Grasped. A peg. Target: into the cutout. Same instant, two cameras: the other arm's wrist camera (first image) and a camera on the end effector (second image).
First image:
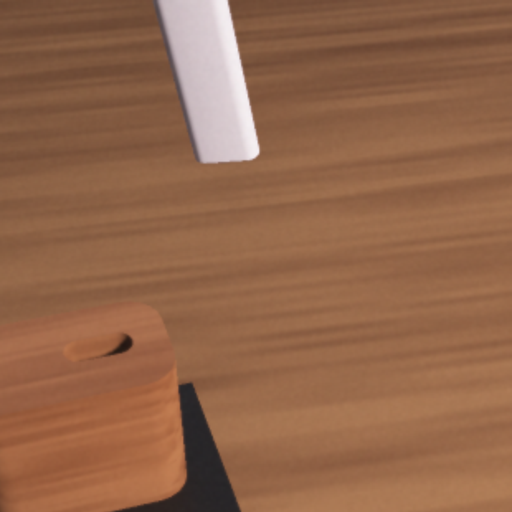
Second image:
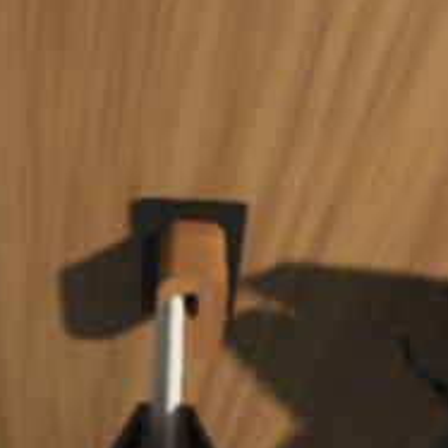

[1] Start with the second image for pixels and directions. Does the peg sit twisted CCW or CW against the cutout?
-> It sits twisted 24.1° CW.
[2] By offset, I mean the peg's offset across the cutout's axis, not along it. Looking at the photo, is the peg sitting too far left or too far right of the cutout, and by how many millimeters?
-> Too far left, 5.3 mm
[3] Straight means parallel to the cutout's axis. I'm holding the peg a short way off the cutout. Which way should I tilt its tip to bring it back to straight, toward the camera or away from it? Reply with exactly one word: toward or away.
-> away
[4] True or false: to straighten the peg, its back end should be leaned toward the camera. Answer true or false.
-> true
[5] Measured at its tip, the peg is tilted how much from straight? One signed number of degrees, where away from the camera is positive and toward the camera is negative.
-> -10.1°
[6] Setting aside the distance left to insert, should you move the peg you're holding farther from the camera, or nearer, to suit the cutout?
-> Farther
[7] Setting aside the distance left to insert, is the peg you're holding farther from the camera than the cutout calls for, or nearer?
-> Nearer
